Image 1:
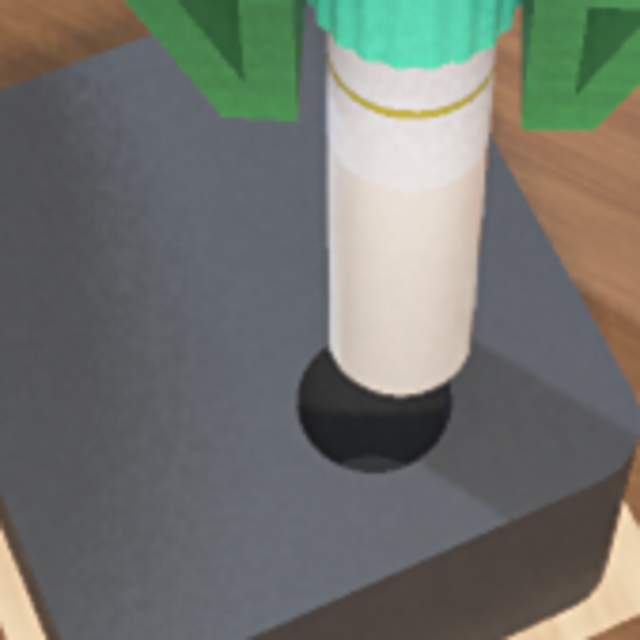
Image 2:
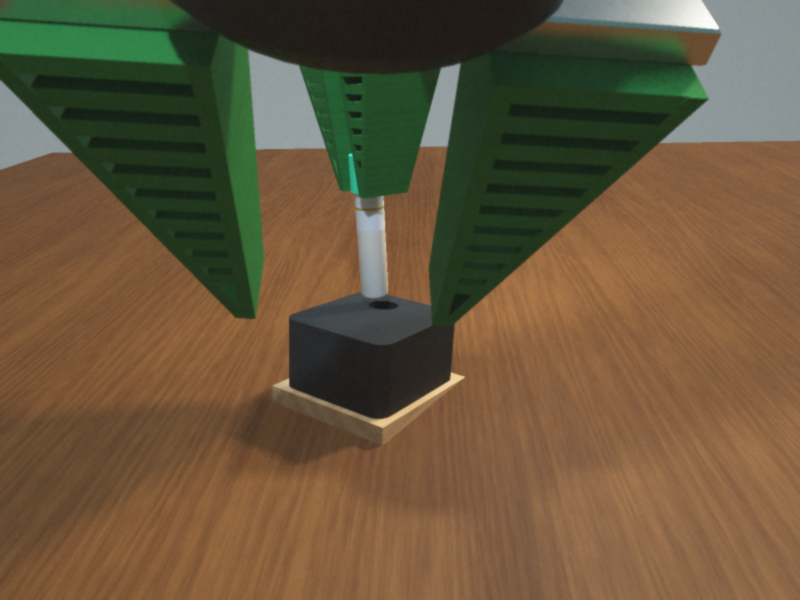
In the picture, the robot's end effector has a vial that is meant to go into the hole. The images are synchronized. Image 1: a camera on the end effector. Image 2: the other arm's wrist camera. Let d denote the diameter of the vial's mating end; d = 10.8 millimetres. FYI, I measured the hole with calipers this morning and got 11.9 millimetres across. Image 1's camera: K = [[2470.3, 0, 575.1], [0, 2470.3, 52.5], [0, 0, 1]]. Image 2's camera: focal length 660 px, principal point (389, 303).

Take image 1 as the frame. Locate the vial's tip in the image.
(400, 339)

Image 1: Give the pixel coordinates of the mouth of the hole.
(374, 400)

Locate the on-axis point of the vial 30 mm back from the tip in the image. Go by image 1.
(410, 95)

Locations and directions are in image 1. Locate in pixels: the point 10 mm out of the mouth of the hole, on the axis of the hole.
(376, 342)

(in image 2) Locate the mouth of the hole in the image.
(383, 305)

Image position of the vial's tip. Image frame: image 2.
(374, 294)

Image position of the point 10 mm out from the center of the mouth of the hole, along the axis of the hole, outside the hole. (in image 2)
(384, 280)

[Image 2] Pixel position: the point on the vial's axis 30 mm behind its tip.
(370, 219)

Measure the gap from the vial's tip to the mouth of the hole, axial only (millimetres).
4 mm

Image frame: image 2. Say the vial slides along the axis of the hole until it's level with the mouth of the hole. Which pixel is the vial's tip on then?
(374, 304)

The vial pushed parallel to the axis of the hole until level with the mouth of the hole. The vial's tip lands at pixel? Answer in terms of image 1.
(398, 364)

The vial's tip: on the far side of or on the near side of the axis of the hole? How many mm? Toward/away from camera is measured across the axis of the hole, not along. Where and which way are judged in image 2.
0 mm

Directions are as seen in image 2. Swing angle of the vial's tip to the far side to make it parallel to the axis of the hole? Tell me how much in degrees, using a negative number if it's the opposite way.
-3

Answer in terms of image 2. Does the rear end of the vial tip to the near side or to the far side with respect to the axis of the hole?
Near side

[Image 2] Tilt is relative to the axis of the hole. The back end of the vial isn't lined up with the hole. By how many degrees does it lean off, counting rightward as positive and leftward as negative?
-5°

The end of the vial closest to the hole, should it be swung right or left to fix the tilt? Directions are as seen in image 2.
It should be swung left.

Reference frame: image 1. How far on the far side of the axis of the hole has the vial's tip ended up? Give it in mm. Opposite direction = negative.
3

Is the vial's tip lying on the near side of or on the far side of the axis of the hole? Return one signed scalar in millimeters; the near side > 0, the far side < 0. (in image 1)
-3
